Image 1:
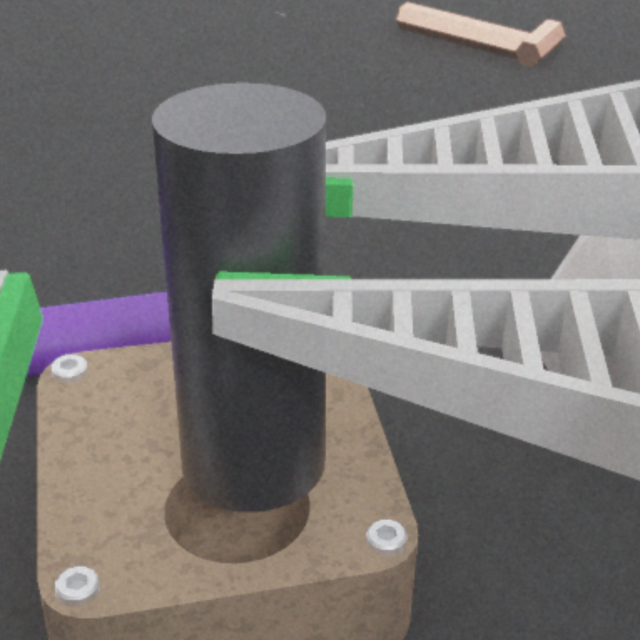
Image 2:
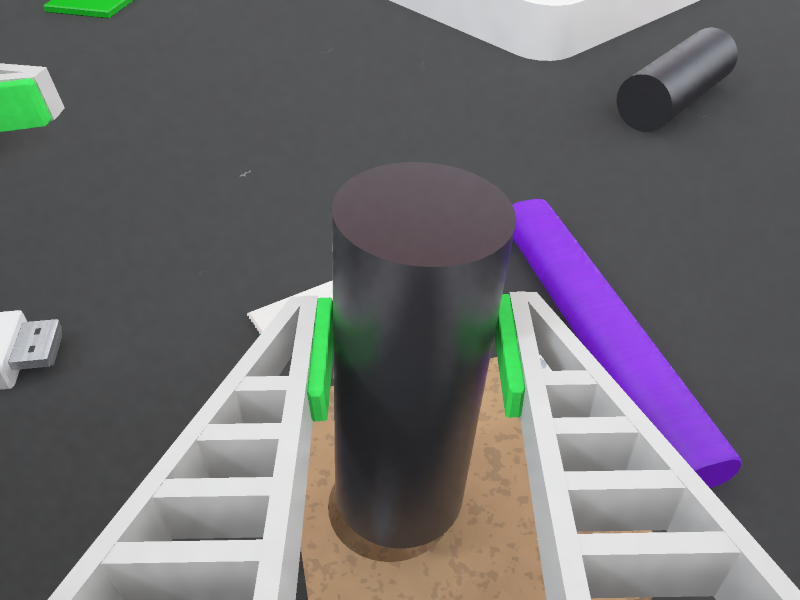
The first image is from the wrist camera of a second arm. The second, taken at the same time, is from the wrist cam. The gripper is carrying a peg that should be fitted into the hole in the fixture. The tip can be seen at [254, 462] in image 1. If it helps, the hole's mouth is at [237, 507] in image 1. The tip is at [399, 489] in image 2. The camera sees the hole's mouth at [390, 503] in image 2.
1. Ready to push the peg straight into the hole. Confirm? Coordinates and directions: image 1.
Not yet. Swing the peg's upper end 3.1° toward the camera, pivoting on its tip. Shift the peg 3 mm left and 1 mm toward the camera. Then slide it straight in.
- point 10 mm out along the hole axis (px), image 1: [236, 460]
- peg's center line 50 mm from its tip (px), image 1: [241, 166]
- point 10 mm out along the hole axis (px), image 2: [390, 471]
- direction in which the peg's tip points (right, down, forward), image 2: [-0.06, 0.75, 0.66]
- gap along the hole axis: 8 mm
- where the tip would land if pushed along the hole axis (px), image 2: [399, 515]
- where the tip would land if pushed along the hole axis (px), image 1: [254, 500]
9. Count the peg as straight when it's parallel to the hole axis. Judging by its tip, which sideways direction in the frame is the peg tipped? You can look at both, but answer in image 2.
Left
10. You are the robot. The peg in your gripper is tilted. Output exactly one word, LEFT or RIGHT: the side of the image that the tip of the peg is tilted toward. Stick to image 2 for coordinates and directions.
LEFT
